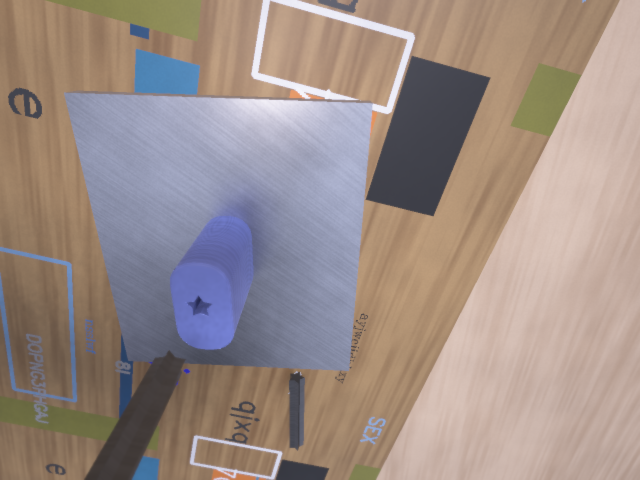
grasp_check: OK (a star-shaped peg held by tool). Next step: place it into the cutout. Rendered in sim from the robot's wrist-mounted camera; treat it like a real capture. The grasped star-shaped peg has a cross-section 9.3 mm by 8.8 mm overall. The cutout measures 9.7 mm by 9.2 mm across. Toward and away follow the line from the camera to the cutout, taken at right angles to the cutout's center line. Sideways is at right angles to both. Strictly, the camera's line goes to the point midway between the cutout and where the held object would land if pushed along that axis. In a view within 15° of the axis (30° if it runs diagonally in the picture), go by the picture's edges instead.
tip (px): [171, 362]
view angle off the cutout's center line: 40°
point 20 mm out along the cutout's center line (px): [181, 343]
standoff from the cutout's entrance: 31 mm
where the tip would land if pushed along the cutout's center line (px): [201, 302]
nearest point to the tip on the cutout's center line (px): [169, 367]
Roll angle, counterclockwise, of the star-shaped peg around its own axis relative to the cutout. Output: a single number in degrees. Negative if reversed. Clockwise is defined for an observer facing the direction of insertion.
0
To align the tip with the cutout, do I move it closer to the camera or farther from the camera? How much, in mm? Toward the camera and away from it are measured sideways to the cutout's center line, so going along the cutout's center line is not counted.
farther, 2 mm
